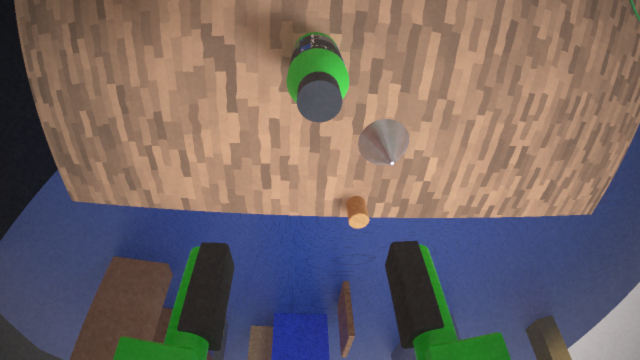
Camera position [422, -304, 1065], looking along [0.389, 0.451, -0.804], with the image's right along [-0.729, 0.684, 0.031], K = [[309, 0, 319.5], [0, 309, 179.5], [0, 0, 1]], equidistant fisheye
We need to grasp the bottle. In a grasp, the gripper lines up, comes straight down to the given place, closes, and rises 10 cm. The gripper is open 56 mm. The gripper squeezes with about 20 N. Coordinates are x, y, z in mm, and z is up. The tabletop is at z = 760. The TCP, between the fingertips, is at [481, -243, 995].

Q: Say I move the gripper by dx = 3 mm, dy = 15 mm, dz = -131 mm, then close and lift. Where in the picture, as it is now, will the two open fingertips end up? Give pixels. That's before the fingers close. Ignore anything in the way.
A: [281, 124] and [358, 124]

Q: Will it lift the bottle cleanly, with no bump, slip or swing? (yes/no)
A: no

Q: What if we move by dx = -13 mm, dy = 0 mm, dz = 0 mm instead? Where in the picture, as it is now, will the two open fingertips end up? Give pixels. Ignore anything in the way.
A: [253, 239] and [416, 236]

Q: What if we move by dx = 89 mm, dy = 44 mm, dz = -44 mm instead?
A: [220, 291] and [301, 293]

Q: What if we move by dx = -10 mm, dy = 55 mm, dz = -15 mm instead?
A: [347, 275] and [456, 268]

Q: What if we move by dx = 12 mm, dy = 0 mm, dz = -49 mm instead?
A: [235, 190] and [347, 189]
